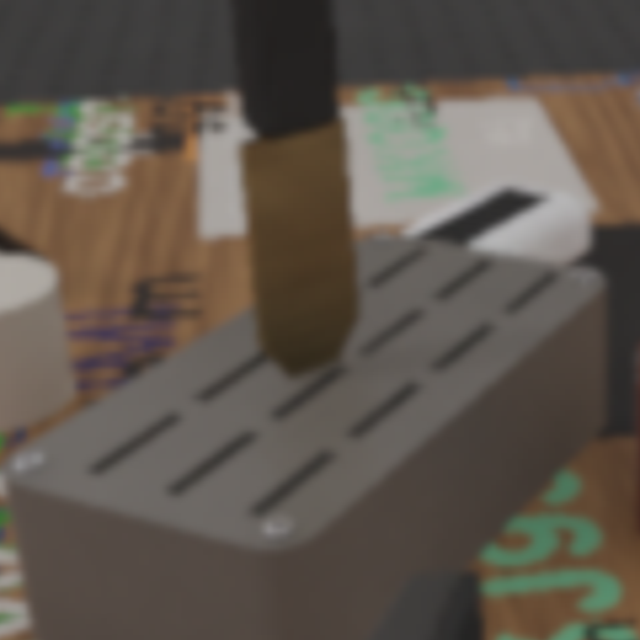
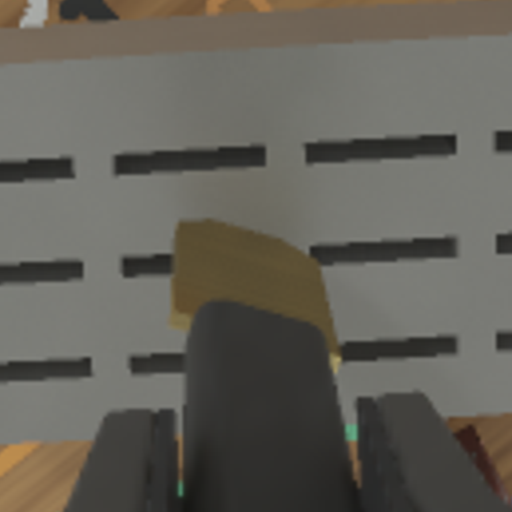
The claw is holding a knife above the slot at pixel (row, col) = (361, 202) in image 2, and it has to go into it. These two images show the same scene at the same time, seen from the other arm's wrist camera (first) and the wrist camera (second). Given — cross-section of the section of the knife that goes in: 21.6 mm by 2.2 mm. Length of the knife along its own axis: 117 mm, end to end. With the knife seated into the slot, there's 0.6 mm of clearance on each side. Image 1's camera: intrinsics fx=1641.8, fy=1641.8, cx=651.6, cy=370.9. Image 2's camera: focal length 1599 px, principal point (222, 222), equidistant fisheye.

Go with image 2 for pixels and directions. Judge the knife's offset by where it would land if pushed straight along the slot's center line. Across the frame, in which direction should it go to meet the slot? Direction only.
left
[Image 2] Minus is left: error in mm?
7.4 mm
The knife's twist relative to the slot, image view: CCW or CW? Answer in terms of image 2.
CW
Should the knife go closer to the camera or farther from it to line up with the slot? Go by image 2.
Farther
